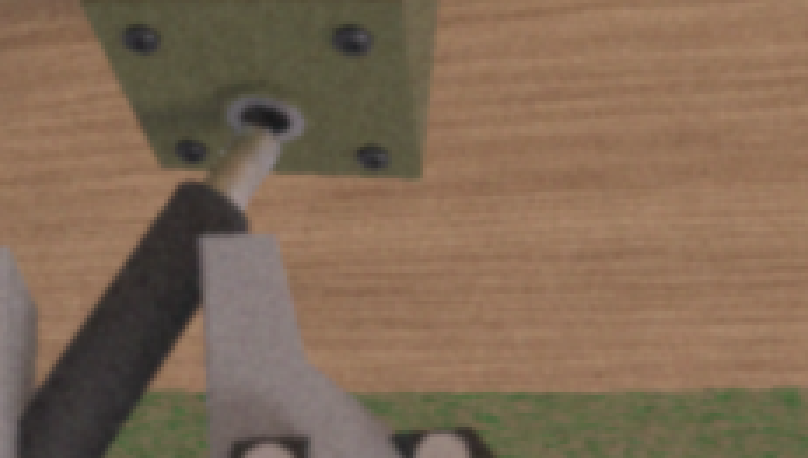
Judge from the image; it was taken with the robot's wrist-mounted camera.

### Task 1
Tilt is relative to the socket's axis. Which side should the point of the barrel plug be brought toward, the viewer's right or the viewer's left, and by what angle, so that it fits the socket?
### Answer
The viewer's left, 20°
